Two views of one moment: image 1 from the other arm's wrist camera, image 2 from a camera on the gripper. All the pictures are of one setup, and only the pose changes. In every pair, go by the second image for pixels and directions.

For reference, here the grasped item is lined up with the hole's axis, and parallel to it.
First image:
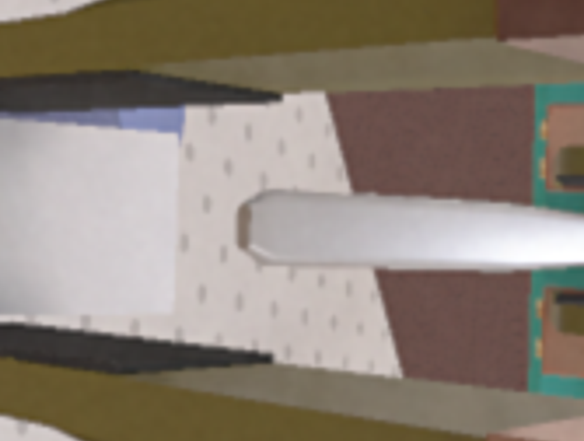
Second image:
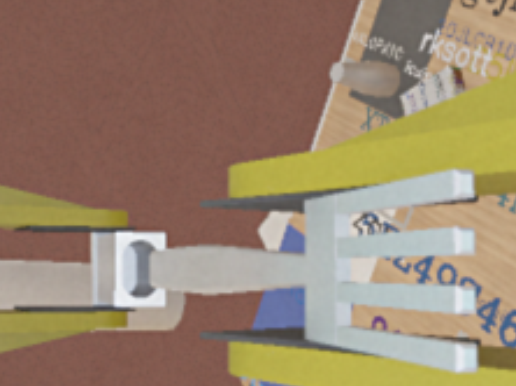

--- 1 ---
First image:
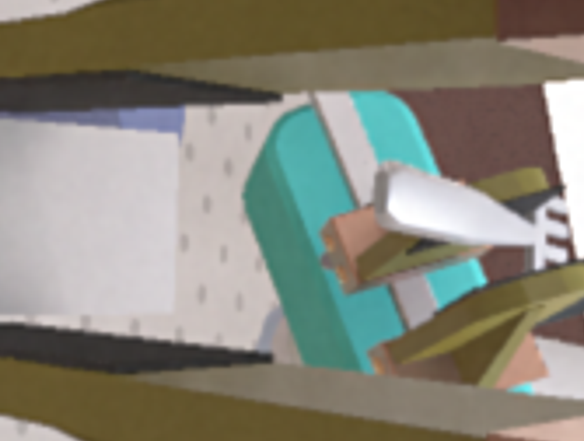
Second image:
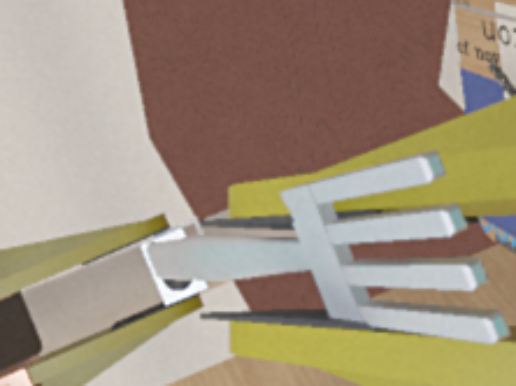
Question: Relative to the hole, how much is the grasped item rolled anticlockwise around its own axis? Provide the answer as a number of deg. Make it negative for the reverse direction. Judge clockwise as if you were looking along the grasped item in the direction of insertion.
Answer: -1.2

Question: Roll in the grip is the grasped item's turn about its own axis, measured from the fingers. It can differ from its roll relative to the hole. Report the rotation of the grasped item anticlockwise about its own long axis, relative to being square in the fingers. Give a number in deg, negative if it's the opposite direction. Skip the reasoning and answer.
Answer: 22.7

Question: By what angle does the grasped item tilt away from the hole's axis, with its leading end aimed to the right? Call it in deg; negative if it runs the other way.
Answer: -20.3

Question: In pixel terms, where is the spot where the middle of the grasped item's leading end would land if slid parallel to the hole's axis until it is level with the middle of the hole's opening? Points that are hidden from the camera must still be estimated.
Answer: (179, 245)

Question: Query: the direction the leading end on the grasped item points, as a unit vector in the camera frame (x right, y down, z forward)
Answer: [-0.18, 0.05, 0.98]

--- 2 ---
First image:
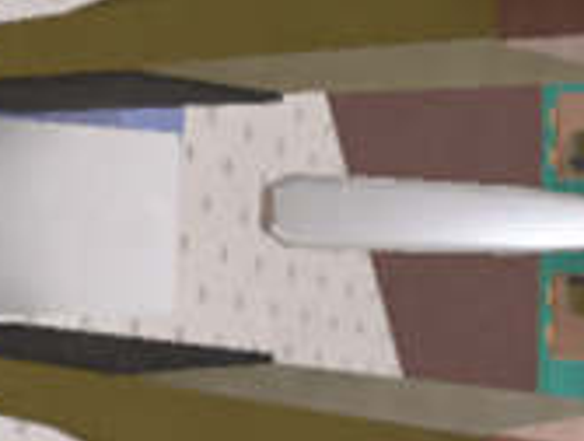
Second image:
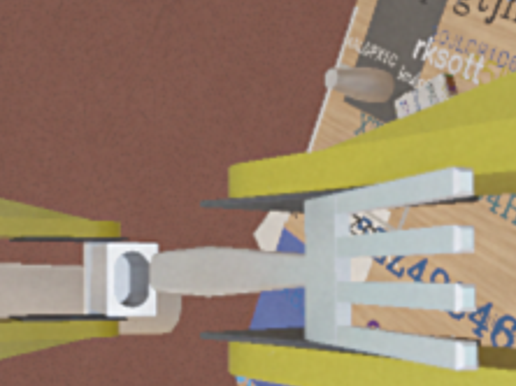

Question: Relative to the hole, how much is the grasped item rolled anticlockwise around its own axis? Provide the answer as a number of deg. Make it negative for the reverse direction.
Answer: 0.0

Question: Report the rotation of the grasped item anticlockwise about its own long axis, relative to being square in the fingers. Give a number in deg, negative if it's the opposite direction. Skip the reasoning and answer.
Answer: 0.0

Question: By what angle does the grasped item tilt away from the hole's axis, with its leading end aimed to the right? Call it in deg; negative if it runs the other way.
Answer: 0.0

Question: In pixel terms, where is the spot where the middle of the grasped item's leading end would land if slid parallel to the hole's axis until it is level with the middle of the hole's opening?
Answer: (137, 271)

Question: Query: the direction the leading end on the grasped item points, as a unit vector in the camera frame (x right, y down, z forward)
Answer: [-0.18, 0.06, 0.98]

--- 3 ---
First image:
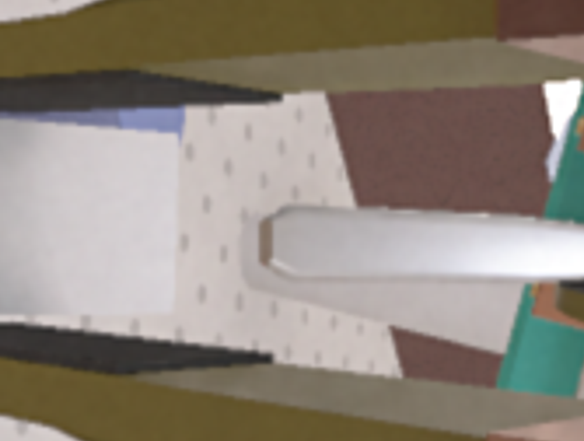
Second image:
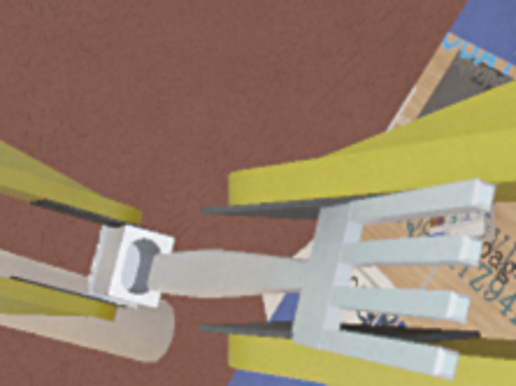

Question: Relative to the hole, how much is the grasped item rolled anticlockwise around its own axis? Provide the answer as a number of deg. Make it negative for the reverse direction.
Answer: 0.0

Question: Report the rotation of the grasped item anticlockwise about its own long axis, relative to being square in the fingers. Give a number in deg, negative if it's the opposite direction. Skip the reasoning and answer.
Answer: -14.4

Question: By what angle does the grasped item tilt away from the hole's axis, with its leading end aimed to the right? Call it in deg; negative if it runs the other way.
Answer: 0.0

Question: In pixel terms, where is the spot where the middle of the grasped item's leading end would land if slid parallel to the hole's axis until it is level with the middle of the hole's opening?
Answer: (138, 272)

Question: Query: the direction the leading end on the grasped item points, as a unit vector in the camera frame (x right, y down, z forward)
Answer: [-0.18, 0.05, 0.98]

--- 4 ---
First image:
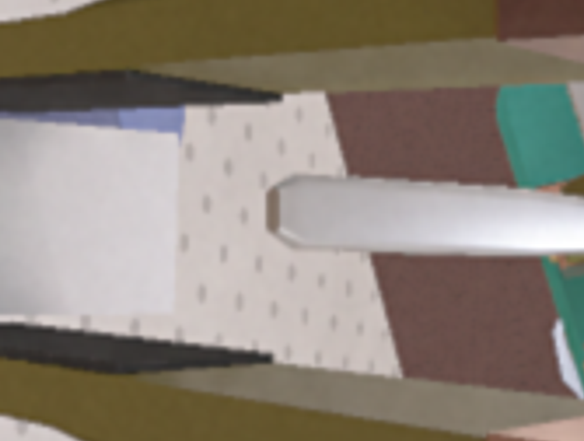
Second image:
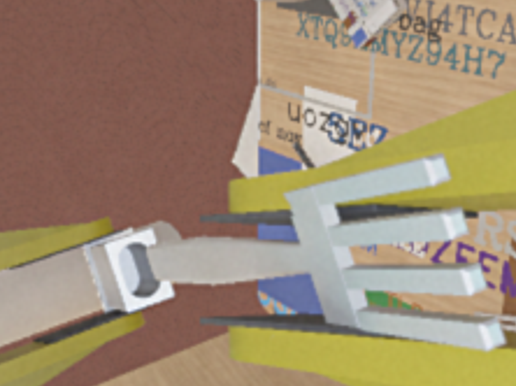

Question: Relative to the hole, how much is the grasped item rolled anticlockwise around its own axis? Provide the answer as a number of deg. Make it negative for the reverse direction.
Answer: 0.0

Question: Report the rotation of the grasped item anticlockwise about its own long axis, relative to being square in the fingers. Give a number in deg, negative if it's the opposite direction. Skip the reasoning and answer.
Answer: 19.1

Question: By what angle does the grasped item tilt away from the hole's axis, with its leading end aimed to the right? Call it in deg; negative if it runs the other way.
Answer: 0.0

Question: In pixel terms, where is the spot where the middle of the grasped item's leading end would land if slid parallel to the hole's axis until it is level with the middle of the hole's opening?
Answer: (137, 263)

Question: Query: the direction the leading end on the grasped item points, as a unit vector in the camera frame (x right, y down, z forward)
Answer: [-0.18, 0.05, 0.98]

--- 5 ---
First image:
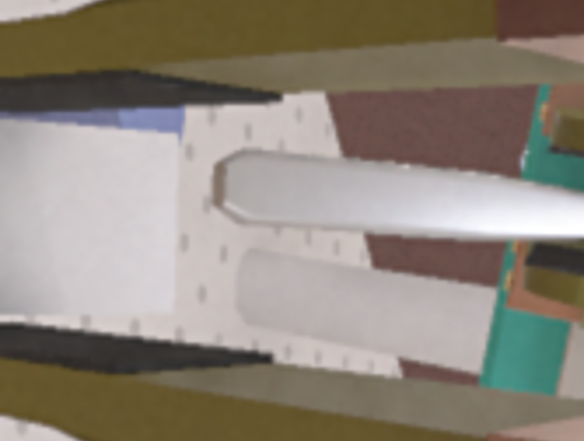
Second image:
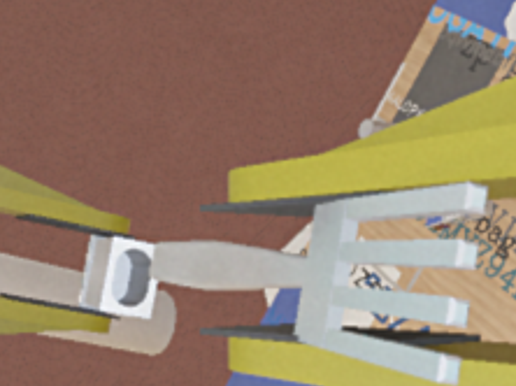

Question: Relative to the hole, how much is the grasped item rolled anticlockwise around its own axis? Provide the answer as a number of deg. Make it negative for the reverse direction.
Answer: 0.8

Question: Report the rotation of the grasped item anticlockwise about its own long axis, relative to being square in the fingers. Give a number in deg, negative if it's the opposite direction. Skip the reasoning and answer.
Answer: -10.0

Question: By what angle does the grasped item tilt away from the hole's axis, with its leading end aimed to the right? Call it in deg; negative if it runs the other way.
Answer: 0.2

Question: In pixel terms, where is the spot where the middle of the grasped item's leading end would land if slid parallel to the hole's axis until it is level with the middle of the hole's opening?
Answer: (143, 261)

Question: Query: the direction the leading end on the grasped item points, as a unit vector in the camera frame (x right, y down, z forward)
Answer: [-0.17, 0.03, 0.98]
